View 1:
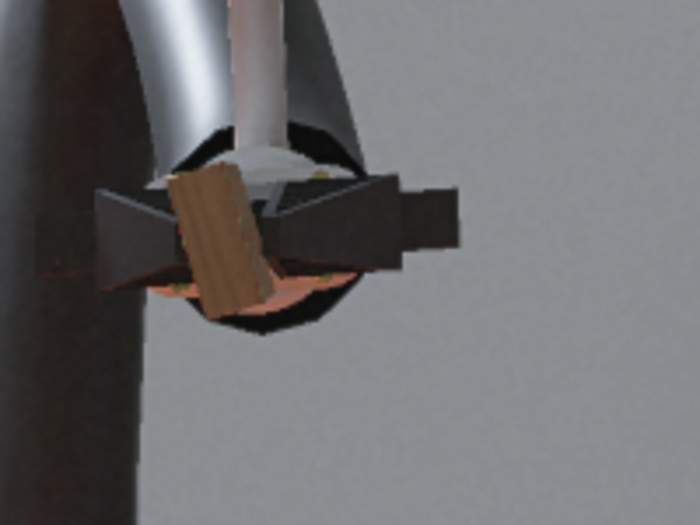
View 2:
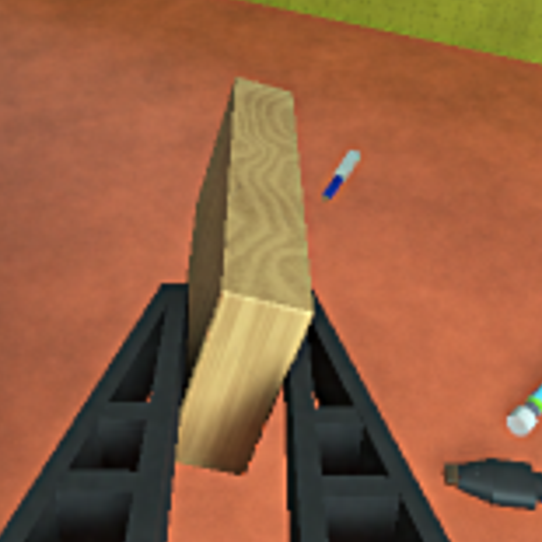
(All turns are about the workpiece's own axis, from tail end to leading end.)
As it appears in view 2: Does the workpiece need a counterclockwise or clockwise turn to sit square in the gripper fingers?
counterclockwise
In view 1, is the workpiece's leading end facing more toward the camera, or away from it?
toward
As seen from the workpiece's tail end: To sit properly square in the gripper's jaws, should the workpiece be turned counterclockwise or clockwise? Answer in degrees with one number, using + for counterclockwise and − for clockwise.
+15
